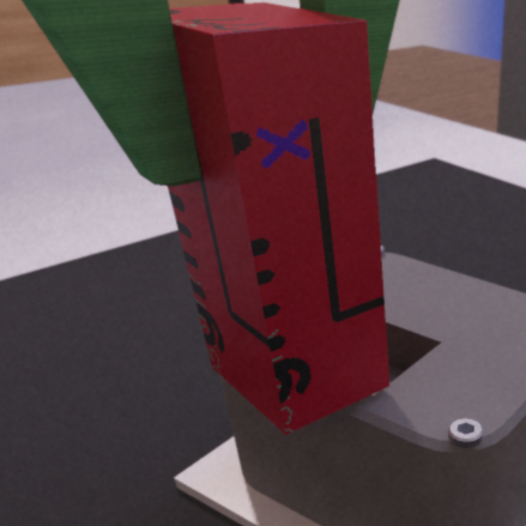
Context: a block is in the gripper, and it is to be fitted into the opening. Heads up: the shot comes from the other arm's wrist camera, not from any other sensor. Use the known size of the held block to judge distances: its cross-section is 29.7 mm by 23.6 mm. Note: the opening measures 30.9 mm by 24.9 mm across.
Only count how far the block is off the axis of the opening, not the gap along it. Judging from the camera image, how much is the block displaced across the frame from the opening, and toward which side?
11.9 mm toward the left
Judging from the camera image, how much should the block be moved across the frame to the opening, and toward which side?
11.9 mm toward the right
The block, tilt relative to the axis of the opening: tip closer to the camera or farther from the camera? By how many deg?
1.0° closer
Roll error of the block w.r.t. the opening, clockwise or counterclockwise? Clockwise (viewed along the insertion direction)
clockwise
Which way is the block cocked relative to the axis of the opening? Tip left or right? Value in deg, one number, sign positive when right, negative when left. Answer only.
1.0
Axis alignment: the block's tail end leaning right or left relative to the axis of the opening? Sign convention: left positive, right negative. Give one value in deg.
1.0
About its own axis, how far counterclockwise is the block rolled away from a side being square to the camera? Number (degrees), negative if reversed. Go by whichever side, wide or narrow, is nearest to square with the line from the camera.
26.4
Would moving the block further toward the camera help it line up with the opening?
No
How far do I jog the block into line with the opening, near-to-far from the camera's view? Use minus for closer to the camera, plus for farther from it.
+12.3 mm
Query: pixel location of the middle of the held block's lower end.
[299, 377]
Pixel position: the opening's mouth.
[353, 345]
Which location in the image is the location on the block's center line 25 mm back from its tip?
[281, 263]
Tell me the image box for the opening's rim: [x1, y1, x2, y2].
[262, 304, 442, 395]
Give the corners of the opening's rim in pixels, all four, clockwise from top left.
[262, 348], [336, 304], [442, 342], [374, 395]
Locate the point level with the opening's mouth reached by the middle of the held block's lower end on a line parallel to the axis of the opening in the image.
[300, 381]
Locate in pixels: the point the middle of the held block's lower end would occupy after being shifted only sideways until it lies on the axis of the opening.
[353, 341]
